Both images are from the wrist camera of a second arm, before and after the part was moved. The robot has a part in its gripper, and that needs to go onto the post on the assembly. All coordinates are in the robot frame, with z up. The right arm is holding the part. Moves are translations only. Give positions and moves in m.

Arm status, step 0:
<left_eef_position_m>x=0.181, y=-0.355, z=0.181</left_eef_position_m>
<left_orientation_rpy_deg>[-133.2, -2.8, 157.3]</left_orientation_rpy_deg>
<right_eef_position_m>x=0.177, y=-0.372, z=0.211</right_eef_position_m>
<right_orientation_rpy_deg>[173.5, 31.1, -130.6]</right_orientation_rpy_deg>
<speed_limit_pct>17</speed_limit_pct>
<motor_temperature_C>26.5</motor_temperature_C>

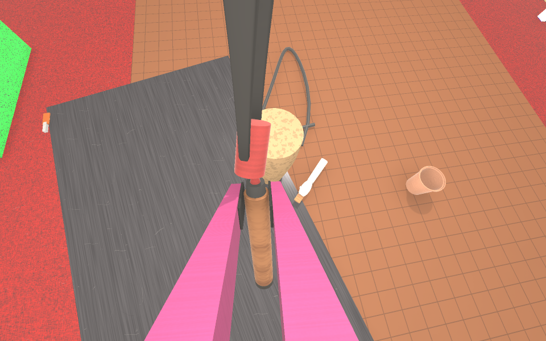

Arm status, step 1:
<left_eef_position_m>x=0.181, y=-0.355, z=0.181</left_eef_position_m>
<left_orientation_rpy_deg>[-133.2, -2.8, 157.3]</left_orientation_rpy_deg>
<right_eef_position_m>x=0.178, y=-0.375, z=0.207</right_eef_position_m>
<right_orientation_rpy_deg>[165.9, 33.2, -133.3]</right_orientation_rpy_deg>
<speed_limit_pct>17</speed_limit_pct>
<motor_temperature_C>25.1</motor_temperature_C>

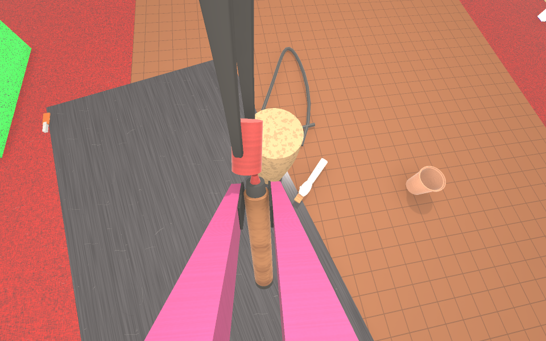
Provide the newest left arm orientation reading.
[-133.2, -2.8, 157.3]
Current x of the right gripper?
0.178
